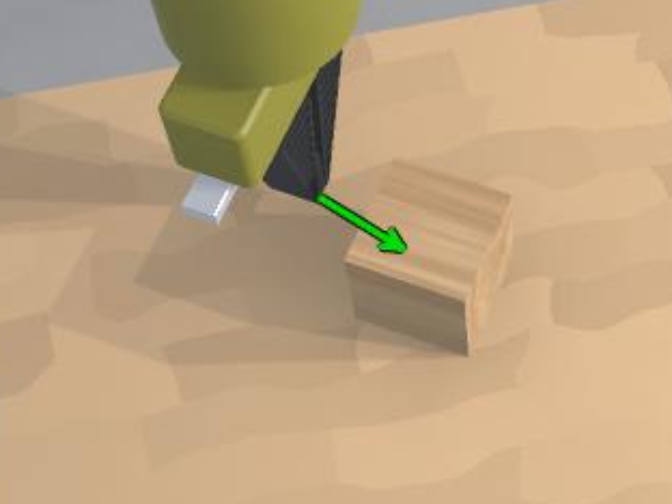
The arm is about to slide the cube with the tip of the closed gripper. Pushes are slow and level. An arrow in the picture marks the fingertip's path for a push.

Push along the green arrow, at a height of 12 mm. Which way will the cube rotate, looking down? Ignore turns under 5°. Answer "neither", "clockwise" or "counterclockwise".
neither
